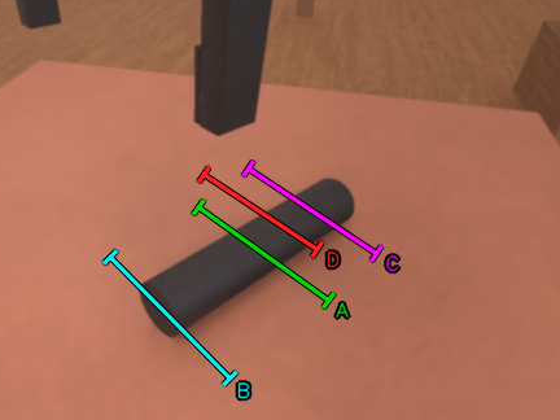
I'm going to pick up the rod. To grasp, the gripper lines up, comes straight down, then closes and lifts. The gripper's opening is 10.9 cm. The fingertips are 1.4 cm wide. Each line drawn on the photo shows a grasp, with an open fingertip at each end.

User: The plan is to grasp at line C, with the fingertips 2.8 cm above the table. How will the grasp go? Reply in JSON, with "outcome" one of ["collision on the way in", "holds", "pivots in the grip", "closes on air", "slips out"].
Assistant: {"outcome": "slips out"}
